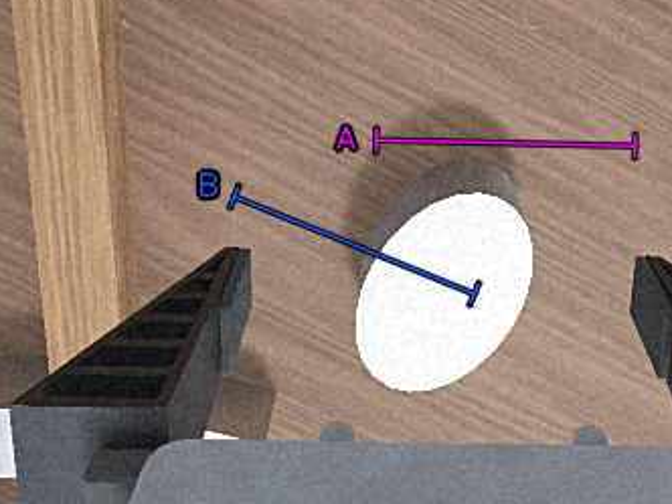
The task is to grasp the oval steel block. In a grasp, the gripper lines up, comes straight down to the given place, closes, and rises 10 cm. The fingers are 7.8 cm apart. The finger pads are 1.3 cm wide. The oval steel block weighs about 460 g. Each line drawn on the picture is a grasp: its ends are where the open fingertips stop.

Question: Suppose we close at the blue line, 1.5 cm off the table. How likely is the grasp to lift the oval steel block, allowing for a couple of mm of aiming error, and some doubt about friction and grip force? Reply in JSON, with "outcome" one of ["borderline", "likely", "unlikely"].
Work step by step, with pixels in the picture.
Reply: Open fingertips: (234, 196) and (474, 293)
Way in: a finger hits the oval steel block at (472, 331).
Answer: {"outcome": "unlikely"}
